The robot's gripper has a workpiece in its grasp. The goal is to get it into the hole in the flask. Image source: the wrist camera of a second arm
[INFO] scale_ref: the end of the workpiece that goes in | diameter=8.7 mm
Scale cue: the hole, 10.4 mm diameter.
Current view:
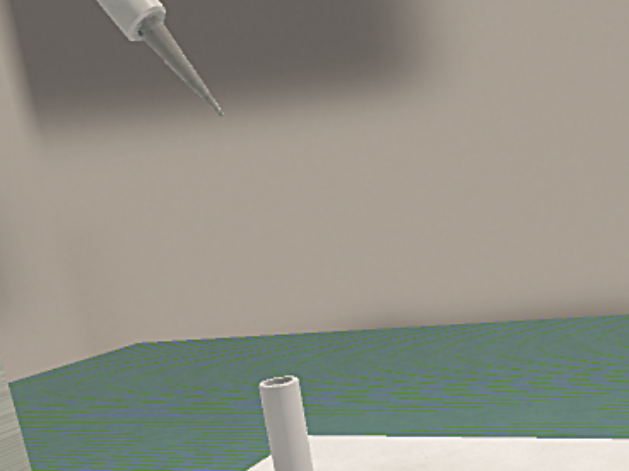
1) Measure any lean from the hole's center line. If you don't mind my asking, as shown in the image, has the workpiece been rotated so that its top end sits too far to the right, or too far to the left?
Its top end sits 31° too far to the left.

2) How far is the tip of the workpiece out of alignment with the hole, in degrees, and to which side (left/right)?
31 degrees, right

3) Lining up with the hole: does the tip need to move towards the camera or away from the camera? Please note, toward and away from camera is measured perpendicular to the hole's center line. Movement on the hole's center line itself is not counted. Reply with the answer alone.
towards

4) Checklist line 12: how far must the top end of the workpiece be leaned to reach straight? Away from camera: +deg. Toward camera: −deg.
-9°

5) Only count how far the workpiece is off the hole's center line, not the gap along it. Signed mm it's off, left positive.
3.0 mm

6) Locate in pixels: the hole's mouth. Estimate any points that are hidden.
[278, 381]

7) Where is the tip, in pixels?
[221, 114]

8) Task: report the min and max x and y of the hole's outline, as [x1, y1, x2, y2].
[263, 377, 293, 385]

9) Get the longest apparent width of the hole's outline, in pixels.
31

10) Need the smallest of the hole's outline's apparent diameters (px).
6

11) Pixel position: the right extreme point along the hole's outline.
[293, 378]

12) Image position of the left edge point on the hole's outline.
[263, 383]

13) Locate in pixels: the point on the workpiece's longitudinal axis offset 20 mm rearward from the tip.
[180, 64]

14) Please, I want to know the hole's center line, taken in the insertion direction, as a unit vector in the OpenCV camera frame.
[0.13, 0.96, 0.25]

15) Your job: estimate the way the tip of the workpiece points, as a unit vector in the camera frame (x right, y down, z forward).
[0.63, 0.76, 0.16]

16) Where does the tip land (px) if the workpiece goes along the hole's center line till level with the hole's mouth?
[267, 372]
